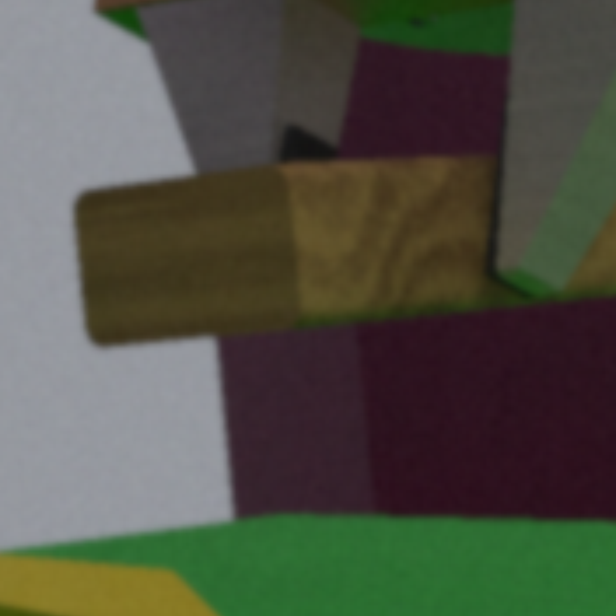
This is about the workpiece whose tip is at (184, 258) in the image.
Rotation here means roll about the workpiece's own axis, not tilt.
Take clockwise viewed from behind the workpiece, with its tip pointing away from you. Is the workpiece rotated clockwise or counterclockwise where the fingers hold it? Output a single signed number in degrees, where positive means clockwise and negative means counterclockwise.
0
